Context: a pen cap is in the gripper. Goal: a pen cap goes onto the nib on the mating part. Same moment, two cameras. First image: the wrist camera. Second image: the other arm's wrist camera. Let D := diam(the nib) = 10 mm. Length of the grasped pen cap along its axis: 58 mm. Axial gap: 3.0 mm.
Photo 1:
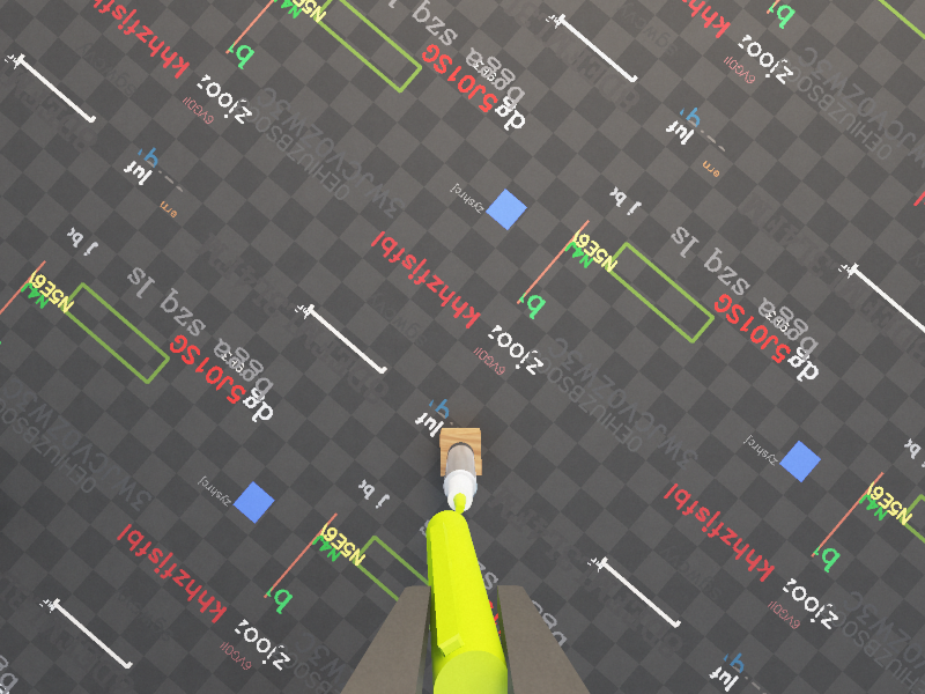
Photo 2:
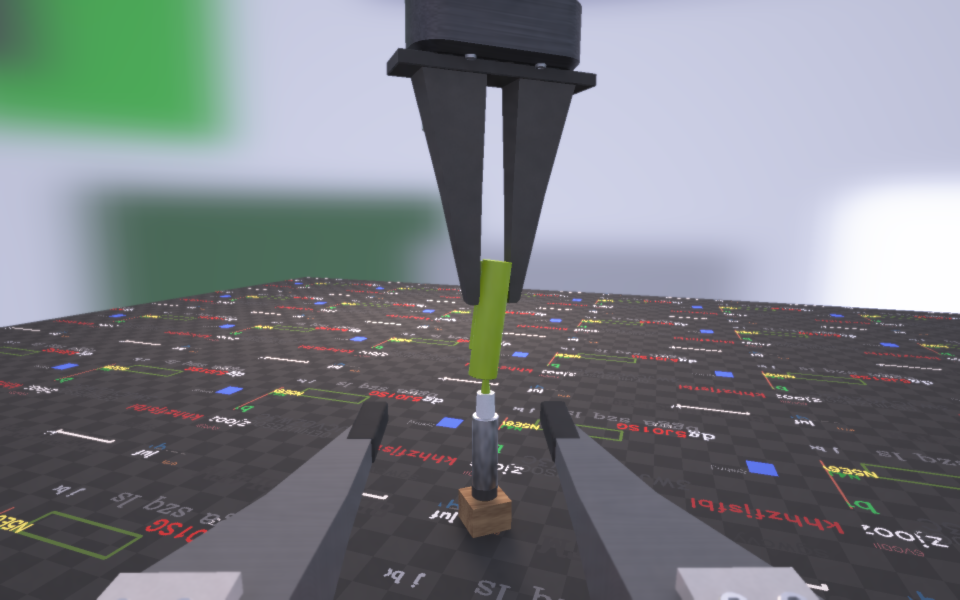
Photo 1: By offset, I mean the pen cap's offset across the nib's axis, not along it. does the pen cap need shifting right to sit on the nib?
yes
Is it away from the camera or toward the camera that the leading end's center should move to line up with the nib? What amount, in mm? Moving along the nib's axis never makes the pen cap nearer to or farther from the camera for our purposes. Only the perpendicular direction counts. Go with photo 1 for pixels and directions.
Toward, 6.3 mm
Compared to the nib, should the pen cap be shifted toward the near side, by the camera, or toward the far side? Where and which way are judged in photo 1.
Toward the near side, 6.3 mm.
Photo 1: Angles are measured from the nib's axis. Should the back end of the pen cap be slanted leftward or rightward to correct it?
It should be slanted leftward.
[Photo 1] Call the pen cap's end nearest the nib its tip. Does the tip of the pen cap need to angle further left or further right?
Further right
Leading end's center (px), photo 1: (447, 531)
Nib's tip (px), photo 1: (459, 509)
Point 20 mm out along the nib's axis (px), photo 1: (459, 539)
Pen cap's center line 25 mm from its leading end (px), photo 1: (454, 577)
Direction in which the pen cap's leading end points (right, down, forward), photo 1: [-0.12, 0.01, 0.99]
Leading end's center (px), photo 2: (482, 375)
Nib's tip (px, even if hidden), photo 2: (485, 377)
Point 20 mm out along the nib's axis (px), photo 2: (486, 339)
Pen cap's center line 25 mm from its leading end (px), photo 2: (488, 326)
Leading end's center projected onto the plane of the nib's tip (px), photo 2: (482, 381)
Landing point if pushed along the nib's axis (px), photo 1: (447, 526)
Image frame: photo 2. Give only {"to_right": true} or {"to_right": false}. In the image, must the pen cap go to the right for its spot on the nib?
{"to_right": true}
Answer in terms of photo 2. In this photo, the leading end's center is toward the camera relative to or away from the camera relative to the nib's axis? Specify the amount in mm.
Toward, 7.2 mm
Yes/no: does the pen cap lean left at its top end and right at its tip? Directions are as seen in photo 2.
no
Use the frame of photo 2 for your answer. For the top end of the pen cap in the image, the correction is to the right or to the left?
left
